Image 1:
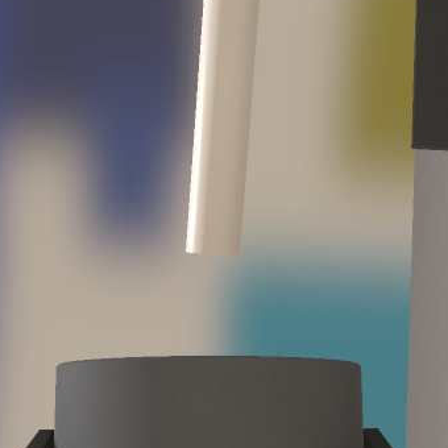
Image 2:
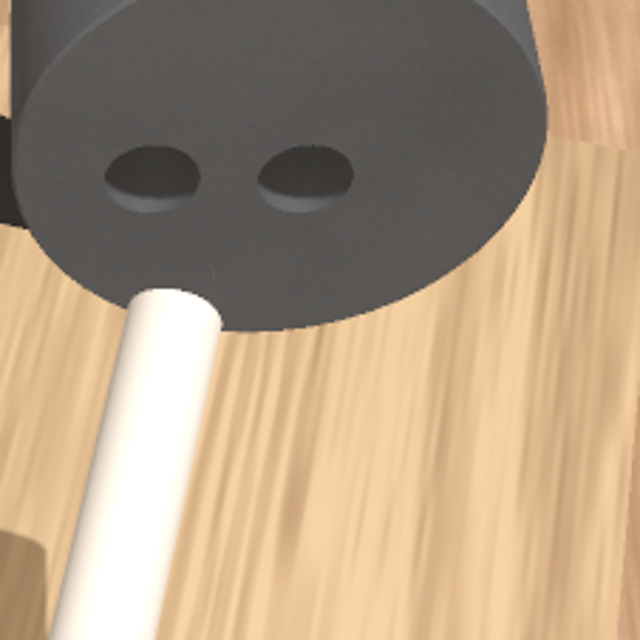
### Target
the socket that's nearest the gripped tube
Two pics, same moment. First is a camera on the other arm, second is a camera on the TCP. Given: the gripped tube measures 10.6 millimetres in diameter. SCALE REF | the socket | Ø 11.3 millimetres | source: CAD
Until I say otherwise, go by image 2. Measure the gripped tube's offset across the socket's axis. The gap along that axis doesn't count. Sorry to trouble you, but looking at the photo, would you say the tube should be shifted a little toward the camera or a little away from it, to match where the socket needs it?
away
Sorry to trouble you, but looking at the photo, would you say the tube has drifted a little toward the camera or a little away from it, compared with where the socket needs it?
toward
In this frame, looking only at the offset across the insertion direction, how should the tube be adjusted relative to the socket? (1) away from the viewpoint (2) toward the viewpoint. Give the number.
1
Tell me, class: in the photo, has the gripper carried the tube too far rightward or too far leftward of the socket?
It has carried it too far rightward.
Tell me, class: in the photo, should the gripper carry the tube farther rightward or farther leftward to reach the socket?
It should carry it farther leftward.
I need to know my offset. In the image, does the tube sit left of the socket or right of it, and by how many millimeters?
Right of it, 2 mm
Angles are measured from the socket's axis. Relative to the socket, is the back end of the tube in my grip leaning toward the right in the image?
No
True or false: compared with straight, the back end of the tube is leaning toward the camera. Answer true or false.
false
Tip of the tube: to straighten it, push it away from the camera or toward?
Away
